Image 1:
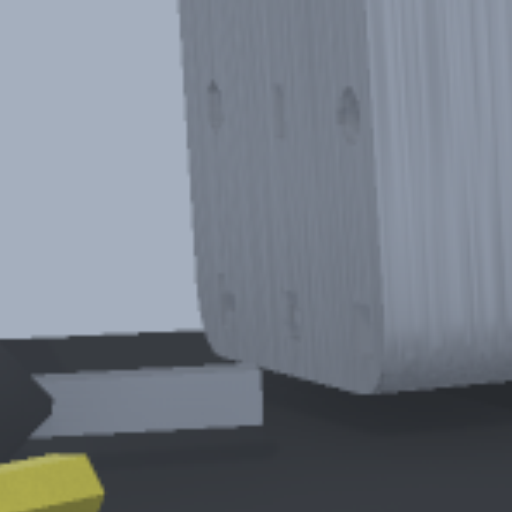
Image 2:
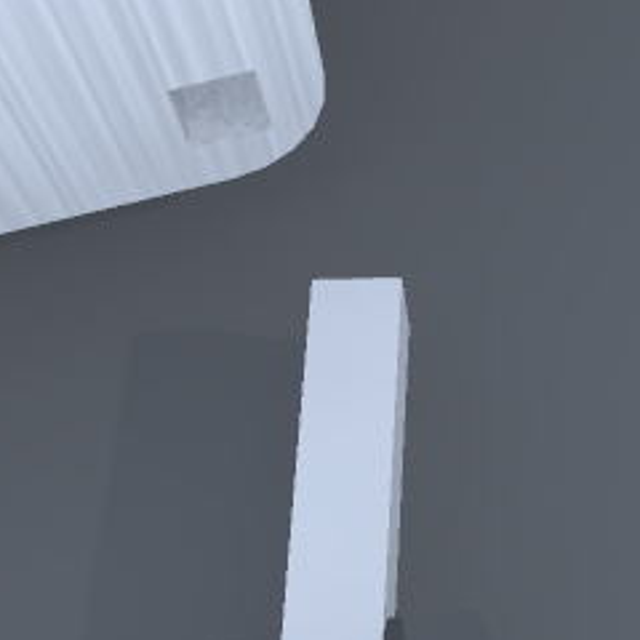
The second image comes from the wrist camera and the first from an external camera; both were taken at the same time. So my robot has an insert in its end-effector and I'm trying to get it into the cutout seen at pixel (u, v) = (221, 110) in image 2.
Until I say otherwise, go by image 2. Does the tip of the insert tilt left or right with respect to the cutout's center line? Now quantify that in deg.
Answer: Right, 13°
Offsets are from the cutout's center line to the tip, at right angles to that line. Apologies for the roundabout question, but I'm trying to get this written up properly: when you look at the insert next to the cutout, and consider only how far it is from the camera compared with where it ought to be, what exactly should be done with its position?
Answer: Move it closer to the camera
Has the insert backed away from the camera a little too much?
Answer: Yes
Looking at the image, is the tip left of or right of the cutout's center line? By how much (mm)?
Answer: Right, 10 mm
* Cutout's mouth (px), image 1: (362, 331)
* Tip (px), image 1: (260, 393)
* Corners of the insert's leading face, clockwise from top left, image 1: (256, 363), (261, 370), (263, 424), (258, 416)
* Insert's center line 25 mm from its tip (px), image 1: (90, 403)
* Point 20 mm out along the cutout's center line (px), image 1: (236, 342)
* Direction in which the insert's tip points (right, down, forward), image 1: [0.99, -0.06, 0.13]
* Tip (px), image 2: (361, 301)
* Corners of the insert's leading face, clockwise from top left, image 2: (312, 277), (401, 275), (409, 323), (324, 325)
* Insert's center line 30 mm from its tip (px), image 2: (341, 607)
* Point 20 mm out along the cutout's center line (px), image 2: (248, 285)
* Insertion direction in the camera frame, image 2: [-0.15, -0.90, 0.42]
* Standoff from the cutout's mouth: 20 mm
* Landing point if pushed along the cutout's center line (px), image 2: (329, 134)
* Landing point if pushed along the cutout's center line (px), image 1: (385, 381)
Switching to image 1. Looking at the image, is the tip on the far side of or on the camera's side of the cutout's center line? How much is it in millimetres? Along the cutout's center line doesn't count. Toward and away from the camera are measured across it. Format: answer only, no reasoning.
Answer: Camera's side, 8 mm
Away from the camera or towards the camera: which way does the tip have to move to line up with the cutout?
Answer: Away
